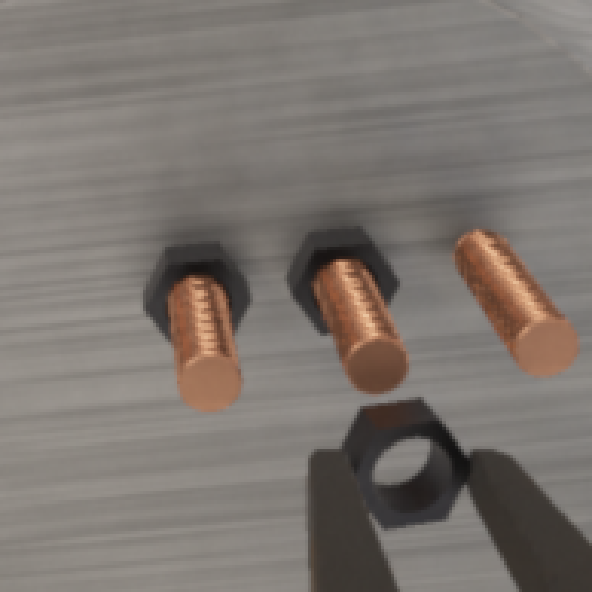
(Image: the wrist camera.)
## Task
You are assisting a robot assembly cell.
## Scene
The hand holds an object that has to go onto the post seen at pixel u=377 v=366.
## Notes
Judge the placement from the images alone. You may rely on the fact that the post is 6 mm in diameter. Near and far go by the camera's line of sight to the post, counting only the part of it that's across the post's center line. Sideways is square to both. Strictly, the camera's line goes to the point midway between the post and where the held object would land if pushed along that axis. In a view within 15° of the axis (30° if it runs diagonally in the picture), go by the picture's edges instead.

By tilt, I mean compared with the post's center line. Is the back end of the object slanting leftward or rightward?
It slants rightward.

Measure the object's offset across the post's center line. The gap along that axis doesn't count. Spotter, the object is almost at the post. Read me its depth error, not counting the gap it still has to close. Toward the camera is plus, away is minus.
-7.2 mm
